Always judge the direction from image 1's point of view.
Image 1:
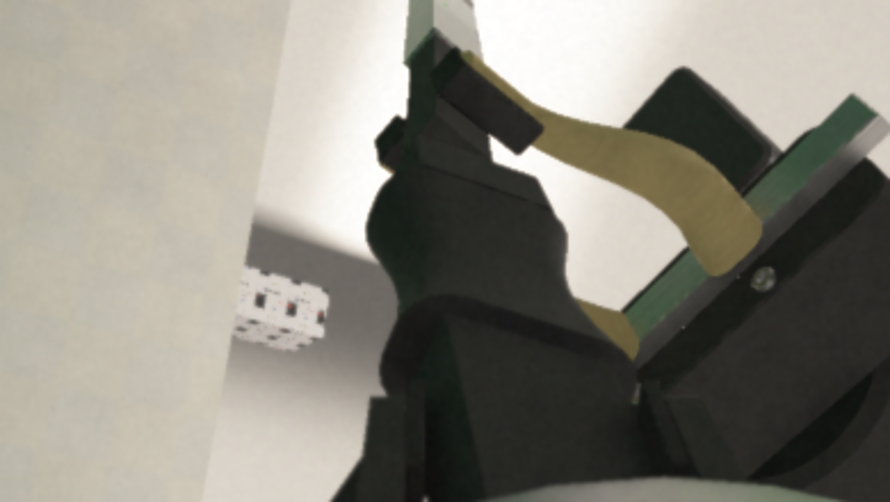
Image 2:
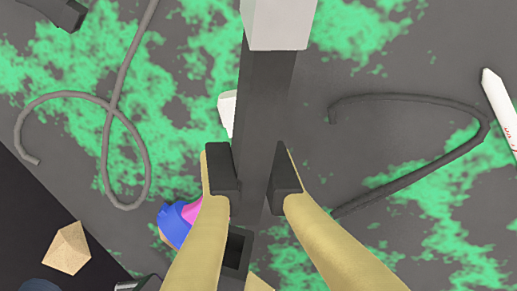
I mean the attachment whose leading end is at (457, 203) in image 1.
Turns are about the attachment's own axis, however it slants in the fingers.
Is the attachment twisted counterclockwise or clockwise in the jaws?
clockwise

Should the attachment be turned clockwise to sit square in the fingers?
no

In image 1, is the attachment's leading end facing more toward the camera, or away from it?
away
